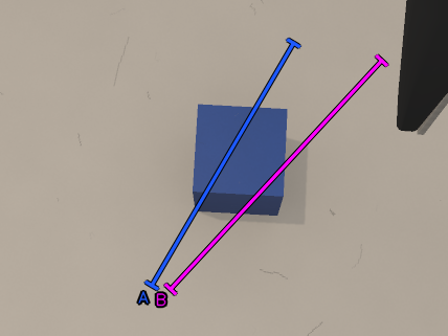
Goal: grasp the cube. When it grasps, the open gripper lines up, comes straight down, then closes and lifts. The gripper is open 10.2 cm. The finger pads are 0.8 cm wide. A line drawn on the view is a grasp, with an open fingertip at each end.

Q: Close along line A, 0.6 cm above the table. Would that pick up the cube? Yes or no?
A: Yes
